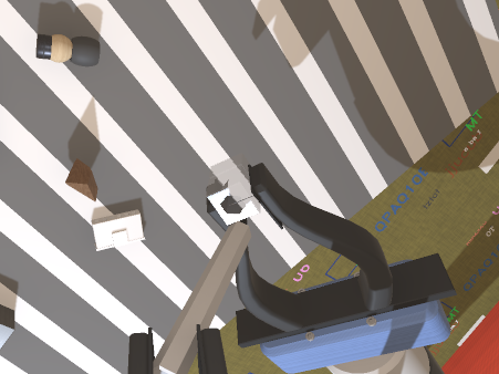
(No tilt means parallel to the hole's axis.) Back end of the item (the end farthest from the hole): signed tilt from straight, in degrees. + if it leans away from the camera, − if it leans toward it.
-7.3°

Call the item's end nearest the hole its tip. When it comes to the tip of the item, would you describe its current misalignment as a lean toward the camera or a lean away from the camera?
Away

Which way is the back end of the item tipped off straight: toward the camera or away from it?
The back end is tipped toward the camera.

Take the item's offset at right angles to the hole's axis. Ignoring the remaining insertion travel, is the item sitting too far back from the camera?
Yes.

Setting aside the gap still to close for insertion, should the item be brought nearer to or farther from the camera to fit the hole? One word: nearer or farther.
nearer

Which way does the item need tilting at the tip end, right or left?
Left

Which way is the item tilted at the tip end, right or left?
Right

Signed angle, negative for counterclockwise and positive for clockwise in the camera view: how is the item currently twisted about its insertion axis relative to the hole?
14.4°

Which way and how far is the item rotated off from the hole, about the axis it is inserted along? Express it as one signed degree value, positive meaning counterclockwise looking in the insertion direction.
-14.4°

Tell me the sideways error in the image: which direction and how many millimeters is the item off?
Right, 3.6 mm

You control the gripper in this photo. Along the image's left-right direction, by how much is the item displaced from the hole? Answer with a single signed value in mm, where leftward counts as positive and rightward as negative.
-3.6 mm
